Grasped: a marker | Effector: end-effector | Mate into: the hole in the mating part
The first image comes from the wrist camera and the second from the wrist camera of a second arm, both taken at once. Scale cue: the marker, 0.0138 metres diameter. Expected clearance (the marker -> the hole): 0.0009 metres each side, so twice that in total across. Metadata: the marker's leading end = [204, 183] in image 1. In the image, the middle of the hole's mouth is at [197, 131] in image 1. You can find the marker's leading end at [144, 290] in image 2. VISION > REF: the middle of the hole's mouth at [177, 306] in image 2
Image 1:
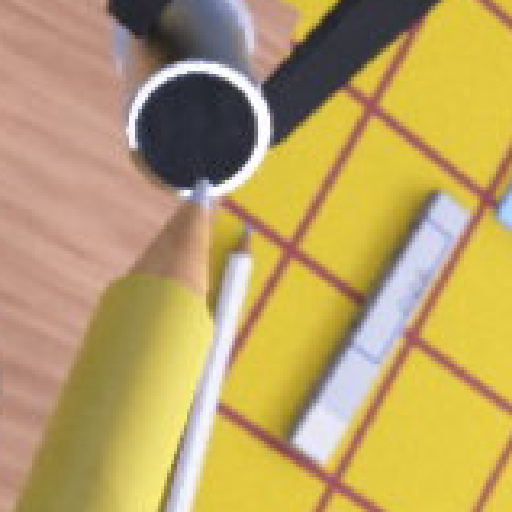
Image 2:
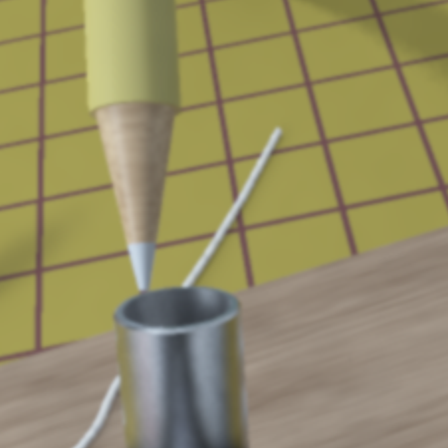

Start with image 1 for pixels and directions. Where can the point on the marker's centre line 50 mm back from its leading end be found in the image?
[101, 466]

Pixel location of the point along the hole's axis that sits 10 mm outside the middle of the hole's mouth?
[201, 155]

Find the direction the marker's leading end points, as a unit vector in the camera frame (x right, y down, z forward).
[0.21, -0.62, 0.76]

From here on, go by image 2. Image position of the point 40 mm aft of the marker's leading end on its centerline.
[131, 26]

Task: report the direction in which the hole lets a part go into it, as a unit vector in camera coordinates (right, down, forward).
[0.05, 0.96, 0.27]

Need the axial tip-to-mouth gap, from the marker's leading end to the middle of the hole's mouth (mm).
1.3 mm

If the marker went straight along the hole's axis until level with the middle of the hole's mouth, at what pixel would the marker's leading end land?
[145, 298]

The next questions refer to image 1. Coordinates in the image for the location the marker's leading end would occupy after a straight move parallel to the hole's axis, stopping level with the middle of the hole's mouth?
[204, 180]

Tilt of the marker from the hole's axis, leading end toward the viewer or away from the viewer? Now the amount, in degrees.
Toward, 16°

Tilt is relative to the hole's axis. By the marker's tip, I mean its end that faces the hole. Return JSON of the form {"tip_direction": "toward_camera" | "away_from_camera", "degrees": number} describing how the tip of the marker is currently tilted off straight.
{"tip_direction": "toward_camera", "degrees": 16}

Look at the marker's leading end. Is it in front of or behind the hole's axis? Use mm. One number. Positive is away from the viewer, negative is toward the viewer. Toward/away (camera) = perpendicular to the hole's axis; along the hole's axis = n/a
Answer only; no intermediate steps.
6.5

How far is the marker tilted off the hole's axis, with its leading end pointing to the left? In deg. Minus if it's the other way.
-18

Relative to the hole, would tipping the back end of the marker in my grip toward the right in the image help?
Yes

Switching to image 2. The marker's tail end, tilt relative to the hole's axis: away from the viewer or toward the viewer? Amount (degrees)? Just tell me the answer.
Away, 24°
